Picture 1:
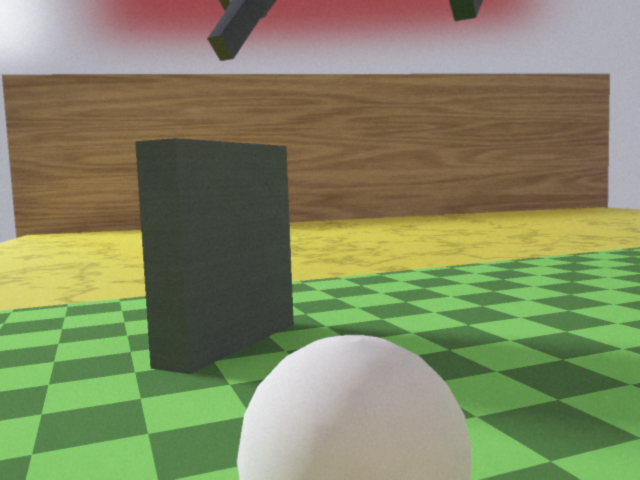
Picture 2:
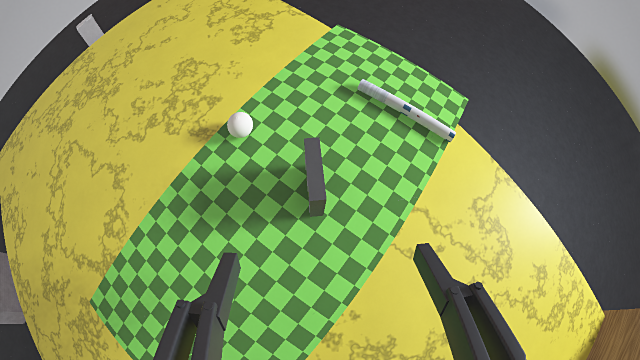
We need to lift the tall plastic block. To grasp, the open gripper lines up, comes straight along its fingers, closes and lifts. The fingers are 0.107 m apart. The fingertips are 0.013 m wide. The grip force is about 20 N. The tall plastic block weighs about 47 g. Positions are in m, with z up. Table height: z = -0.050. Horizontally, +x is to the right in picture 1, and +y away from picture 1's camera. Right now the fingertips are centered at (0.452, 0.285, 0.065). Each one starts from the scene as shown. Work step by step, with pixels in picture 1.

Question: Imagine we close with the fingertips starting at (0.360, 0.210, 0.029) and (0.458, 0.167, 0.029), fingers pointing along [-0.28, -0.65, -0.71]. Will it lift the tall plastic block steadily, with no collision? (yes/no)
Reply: Open fingertips: (28, 99) and (363, 58)
Their height above the table: 0.079 m
Way in: clear.
Between the pads: nothing. They close 0.015 m to the side of it.
Answer: no

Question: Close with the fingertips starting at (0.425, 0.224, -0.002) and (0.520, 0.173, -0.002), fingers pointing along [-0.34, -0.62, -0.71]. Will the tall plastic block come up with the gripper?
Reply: Open fingertips: (256, 193) and (617, 185)
Their height above the table: 0.048 m
Way in: a finger hits the tall plastic block at (279, 146).
Answer: No

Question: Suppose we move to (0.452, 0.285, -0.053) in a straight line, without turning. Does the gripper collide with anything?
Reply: Path of the gripper's tip: (327, 29) to (336, 303)
Height above the table: 0.115 m to -0.003 m
After 0.111 m, a finger hits the table at (459, 303).
Answer: Yes.
